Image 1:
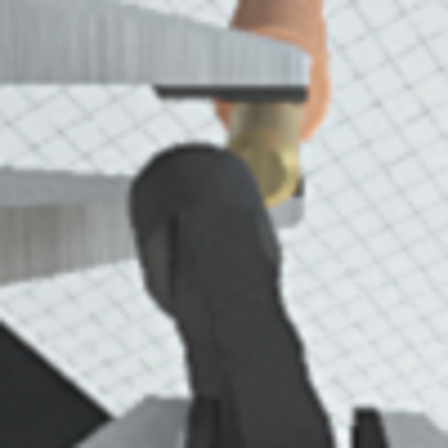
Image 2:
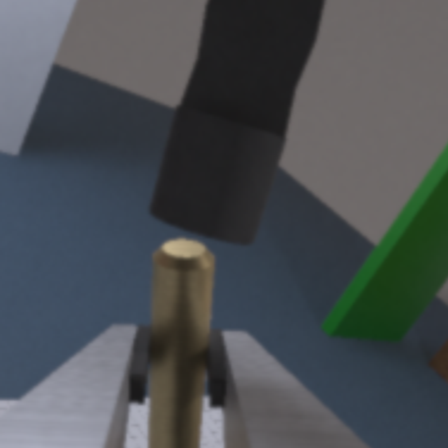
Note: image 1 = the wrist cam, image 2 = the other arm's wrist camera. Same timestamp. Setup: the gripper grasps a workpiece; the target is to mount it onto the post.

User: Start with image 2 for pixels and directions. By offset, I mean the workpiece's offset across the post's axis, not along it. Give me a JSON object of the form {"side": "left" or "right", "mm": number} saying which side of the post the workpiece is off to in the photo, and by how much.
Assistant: {"side": "right", "mm": 2}
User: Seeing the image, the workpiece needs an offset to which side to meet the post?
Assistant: The left
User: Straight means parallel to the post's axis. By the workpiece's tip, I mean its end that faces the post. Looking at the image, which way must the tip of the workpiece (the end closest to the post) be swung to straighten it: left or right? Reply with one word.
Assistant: right
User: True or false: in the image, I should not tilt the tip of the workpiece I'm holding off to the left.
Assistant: True
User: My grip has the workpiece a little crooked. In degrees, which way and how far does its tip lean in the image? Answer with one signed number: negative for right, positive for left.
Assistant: 13°
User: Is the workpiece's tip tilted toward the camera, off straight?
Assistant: Yes.
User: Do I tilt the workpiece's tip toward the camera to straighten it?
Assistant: No.
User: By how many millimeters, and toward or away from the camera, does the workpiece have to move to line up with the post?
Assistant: 6 mm away from the camera.
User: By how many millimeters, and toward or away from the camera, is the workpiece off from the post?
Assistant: 6 mm toward the camera.
